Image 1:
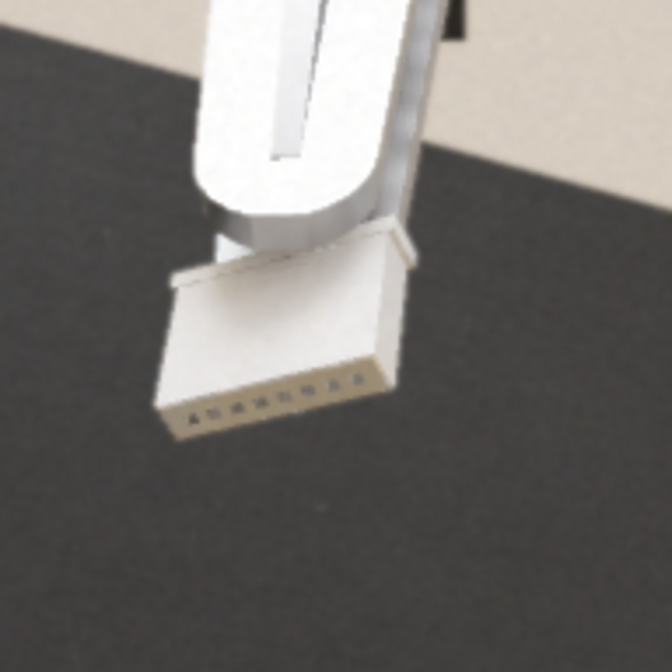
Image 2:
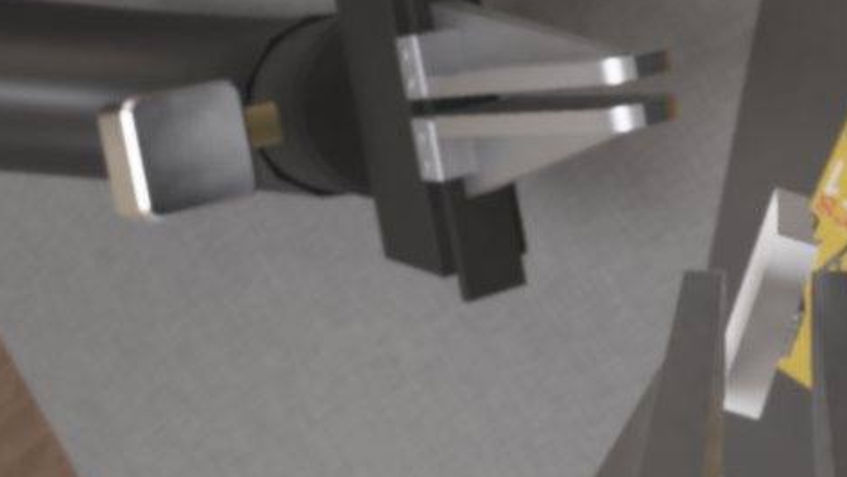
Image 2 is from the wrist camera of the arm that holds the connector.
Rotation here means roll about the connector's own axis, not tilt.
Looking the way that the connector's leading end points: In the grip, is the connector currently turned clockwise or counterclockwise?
clockwise
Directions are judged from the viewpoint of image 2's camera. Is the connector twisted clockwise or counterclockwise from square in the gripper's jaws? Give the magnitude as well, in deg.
clockwise, 18.1 degrees
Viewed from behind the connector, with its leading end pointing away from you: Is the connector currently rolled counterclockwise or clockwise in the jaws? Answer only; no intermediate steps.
clockwise
